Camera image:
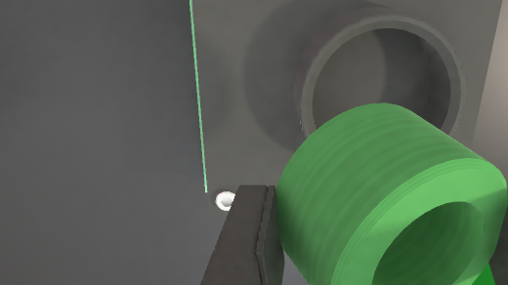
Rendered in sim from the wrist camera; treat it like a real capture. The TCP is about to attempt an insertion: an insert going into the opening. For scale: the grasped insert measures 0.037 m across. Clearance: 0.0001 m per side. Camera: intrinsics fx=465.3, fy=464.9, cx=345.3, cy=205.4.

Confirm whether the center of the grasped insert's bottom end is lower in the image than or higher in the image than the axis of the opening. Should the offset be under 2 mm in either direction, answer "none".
Lower
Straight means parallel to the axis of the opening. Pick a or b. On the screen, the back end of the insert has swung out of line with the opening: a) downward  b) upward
a
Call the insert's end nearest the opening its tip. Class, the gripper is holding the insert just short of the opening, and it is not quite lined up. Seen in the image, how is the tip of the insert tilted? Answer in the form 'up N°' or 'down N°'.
up 8°
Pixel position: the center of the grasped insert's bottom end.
[358, 191]
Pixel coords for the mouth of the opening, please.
[385, 105]
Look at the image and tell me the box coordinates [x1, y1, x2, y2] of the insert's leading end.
[272, 103, 431, 265]
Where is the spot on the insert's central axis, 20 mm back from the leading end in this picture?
[421, 252]
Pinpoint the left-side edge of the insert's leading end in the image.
[272, 219]
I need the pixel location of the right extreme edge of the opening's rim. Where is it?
[453, 101]
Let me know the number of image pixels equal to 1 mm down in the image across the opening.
3.8
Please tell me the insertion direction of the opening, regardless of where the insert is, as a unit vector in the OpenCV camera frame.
[-0.20, -0.48, 0.85]
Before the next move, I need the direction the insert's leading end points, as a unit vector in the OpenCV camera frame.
[-0.51, -0.53, 0.67]
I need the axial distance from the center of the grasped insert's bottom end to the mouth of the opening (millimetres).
33.1 mm
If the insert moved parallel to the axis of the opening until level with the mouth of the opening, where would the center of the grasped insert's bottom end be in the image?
[330, 133]
